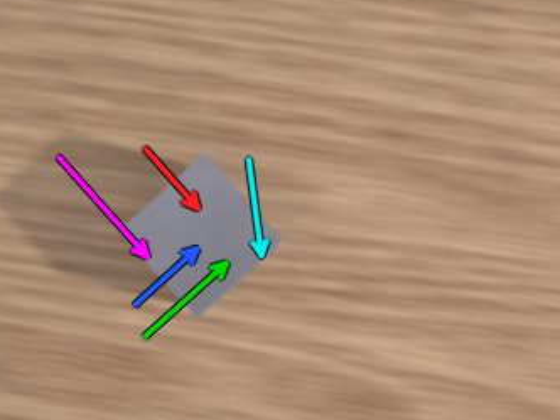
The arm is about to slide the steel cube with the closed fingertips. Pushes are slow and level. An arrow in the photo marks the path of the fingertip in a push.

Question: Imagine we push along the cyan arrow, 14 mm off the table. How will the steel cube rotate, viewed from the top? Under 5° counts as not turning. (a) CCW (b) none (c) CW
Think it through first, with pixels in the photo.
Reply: The push goes from [248, 159] to [261, 255].
In the photo, it goes mostly down.
The center of mass is at [206, 239].
The push's line passes right of the center of mass.
Pushing down, right of the center of mass, turns it clockwise.
Answer: c
